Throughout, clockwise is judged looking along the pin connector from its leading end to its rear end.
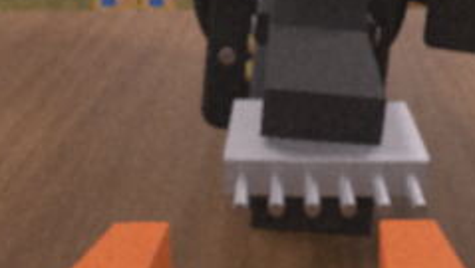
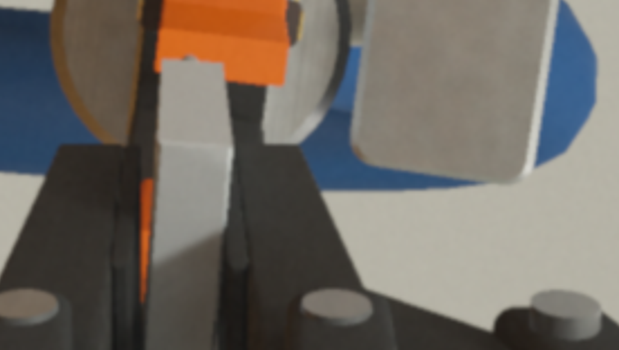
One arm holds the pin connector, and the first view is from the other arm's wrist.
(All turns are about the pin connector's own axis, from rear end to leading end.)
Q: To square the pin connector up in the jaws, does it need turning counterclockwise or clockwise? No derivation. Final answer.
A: Clockwise
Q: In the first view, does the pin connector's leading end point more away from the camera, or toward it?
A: Toward
